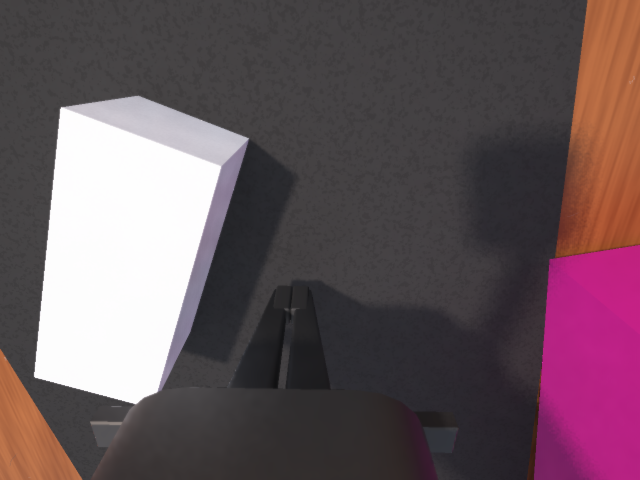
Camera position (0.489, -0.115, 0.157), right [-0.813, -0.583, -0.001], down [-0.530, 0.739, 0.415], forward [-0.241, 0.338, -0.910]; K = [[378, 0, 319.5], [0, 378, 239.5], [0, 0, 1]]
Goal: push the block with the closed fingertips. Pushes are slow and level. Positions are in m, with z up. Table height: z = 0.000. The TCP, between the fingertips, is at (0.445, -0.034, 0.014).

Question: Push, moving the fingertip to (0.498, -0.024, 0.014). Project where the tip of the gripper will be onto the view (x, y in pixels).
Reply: (176, 247)

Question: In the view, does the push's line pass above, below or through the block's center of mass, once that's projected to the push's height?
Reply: Through it

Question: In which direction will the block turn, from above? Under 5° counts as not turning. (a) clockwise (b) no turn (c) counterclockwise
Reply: b

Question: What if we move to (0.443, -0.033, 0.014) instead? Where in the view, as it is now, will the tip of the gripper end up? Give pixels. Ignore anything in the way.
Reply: (295, 297)
